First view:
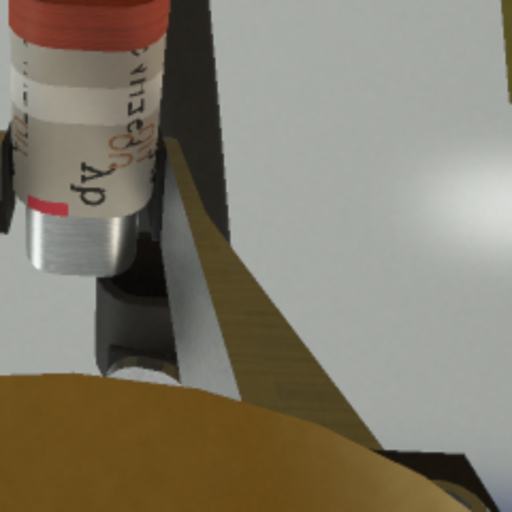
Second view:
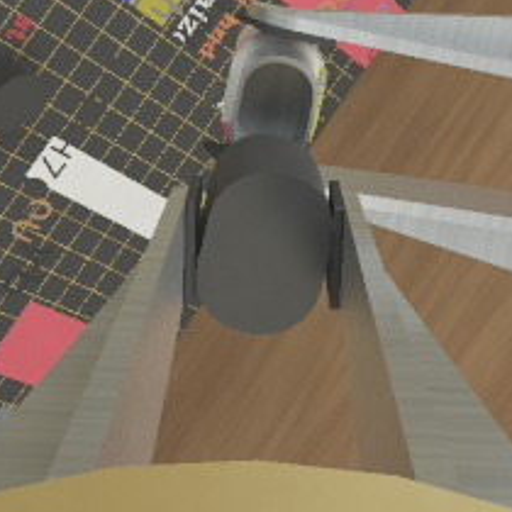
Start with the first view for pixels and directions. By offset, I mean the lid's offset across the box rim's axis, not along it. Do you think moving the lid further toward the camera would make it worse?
Yes
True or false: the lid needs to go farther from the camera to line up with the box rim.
True
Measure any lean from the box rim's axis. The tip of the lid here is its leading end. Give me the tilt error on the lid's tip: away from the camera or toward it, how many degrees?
Away from the camera, 2°
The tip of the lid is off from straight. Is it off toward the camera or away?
away
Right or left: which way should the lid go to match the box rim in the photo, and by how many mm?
Left, 16.6 mm
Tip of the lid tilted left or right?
Left
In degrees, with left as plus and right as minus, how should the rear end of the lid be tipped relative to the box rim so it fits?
+2°
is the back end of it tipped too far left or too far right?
right
